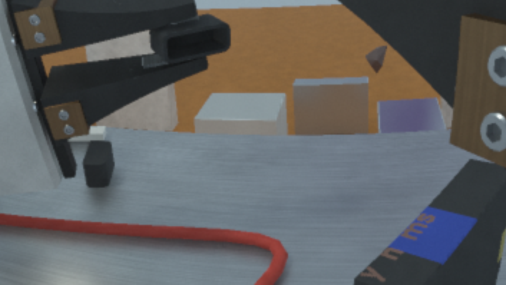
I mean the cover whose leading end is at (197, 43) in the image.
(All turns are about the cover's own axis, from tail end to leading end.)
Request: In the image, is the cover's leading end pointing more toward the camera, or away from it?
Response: toward
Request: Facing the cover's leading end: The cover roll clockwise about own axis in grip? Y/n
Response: yes
